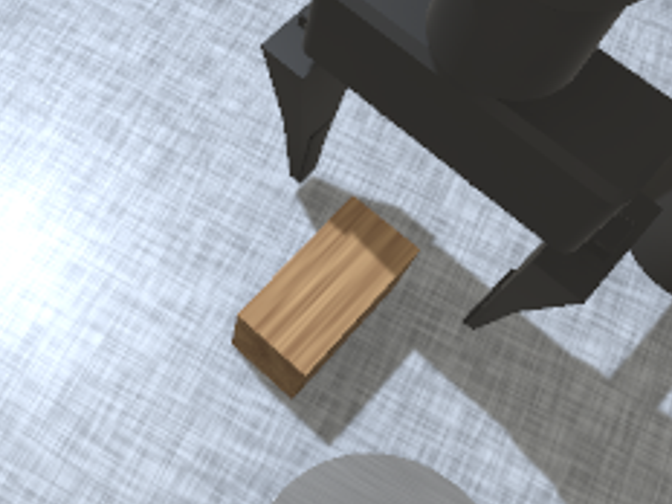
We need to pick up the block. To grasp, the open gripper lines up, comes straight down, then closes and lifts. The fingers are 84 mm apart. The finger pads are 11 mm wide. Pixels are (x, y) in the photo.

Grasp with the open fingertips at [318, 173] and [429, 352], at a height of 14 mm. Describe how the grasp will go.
It's held firmly, and lifts cleanly.
